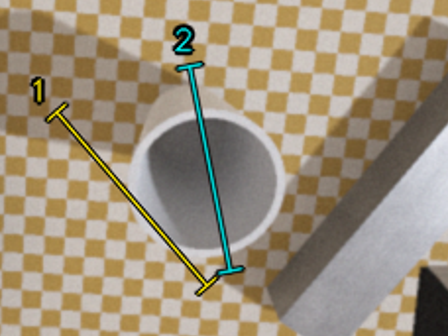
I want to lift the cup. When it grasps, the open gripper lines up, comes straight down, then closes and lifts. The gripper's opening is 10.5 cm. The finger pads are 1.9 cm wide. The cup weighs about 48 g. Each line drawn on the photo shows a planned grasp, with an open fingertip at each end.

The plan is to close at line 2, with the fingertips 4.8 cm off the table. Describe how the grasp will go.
It's held firmly, and lifts cleanly.
